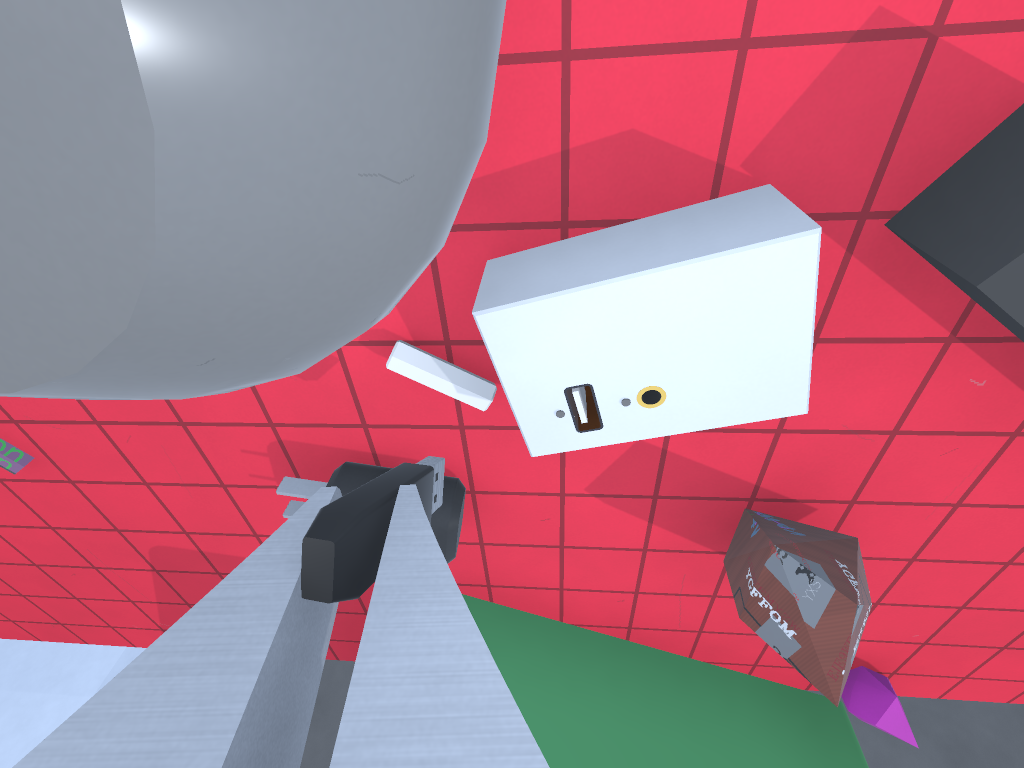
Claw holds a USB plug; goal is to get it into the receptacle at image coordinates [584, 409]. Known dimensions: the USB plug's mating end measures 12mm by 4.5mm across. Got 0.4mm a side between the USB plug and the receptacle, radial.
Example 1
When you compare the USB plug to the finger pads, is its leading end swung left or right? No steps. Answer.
Right
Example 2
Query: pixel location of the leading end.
(435, 480)
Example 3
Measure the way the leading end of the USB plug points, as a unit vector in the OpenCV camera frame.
[0.19, -0.07, 0.98]
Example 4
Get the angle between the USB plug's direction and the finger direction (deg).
36 degrees
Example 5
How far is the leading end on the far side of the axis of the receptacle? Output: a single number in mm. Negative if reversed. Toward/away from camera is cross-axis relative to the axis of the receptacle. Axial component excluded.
25
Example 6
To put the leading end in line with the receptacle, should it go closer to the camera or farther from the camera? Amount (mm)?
Closer, 25 mm
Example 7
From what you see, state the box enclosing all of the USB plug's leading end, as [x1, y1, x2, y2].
[425, 455, 445, 504]
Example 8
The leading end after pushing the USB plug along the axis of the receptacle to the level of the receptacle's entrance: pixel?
(439, 466)
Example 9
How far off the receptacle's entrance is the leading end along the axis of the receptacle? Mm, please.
5 mm
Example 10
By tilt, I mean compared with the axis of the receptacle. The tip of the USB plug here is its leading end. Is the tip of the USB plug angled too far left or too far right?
Too far right
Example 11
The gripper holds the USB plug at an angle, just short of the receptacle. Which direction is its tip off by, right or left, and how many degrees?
Right, 10 degrees
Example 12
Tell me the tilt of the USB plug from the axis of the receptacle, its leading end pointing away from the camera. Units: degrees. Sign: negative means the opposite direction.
33
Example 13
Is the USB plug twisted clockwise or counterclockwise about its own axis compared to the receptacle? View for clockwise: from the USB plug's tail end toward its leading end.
Clockwise
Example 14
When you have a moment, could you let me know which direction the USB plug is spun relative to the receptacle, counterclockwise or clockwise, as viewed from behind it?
Clockwise
